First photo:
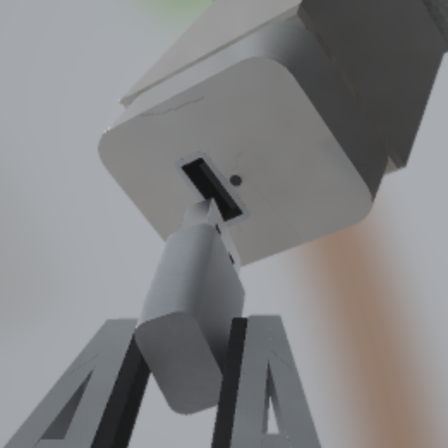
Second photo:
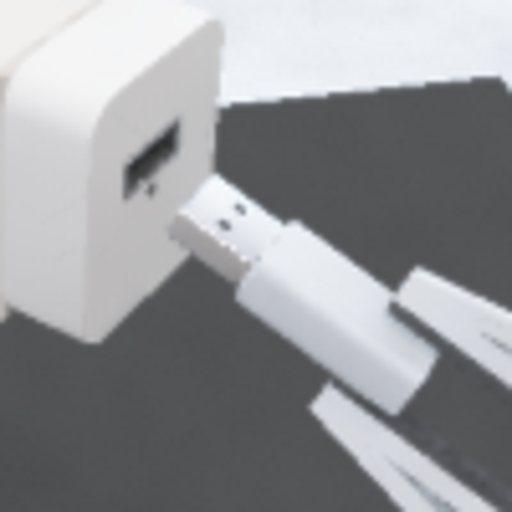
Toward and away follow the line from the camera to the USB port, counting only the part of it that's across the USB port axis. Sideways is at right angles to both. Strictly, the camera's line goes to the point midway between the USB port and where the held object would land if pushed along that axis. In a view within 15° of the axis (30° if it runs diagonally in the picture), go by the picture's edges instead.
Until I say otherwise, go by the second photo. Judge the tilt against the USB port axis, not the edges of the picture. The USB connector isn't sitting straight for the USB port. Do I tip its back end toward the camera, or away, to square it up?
Toward

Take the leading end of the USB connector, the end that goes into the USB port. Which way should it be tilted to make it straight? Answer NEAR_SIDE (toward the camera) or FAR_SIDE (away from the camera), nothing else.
FAR_SIDE

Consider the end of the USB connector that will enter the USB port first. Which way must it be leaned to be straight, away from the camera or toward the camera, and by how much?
Away from the camera, 16°

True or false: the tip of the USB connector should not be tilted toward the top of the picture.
True

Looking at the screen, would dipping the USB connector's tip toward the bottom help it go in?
Yes

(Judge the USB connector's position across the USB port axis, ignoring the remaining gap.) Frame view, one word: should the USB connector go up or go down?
up

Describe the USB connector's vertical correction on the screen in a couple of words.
Move it up

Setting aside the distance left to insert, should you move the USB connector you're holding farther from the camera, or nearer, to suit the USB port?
Farther

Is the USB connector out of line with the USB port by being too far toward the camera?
Yes

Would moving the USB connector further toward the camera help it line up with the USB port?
No
